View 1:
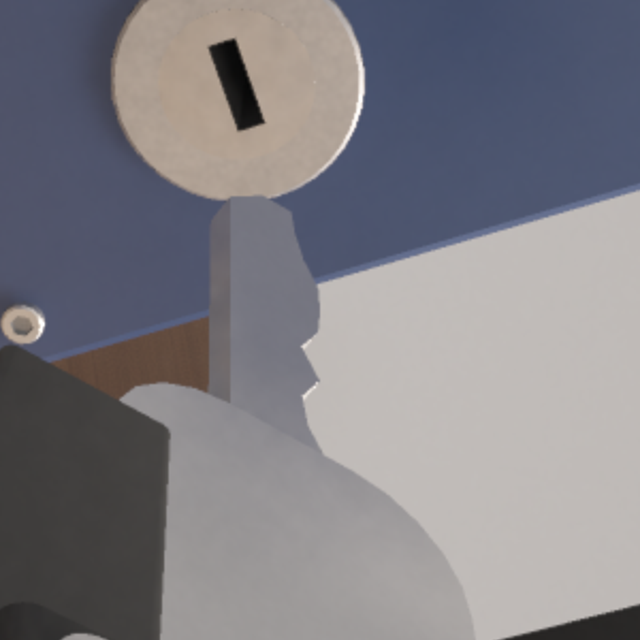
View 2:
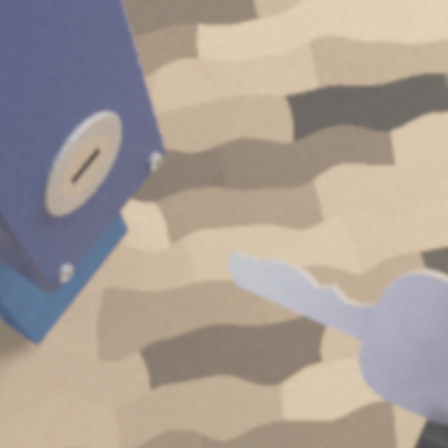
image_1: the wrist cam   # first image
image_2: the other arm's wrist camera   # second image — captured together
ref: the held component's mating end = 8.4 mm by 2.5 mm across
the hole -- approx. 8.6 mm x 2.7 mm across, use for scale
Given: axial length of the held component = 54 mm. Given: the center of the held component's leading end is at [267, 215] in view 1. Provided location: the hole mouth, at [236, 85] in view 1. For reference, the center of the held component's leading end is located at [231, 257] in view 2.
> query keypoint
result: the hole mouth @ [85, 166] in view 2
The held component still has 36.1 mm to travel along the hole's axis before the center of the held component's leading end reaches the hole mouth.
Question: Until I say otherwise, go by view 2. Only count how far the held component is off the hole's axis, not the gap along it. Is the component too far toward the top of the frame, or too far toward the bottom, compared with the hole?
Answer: Too far toward the top

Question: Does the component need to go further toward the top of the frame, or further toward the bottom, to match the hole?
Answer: Further toward the bottom

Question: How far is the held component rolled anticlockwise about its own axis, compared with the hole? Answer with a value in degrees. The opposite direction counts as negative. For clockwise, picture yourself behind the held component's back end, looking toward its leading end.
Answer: 36

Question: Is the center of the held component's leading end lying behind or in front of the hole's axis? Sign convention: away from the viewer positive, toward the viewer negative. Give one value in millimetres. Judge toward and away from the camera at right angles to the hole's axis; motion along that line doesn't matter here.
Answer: -4.2

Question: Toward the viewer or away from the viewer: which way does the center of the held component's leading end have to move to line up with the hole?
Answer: Away

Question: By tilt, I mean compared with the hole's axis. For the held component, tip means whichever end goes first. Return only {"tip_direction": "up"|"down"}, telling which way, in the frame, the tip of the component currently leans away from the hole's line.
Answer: {"tip_direction": "down"}

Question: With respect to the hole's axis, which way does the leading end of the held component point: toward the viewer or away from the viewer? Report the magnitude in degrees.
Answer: 3° toward

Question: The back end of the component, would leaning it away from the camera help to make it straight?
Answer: No
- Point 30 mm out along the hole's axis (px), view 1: [218, 204]
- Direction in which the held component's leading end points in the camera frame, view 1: [-0.01, -0.54, 0.84]
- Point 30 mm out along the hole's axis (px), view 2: [208, 247]
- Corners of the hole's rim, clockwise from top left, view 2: [97, 146], [100, 152], [73, 185], [70, 179]
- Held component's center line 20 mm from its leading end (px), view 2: [329, 300]
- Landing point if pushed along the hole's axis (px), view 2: [80, 157]
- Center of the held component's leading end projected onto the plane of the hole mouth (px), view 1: [280, 69]

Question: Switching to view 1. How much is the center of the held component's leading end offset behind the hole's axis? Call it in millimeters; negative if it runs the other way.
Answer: -2.0

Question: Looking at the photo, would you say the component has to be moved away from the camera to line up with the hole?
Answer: Yes
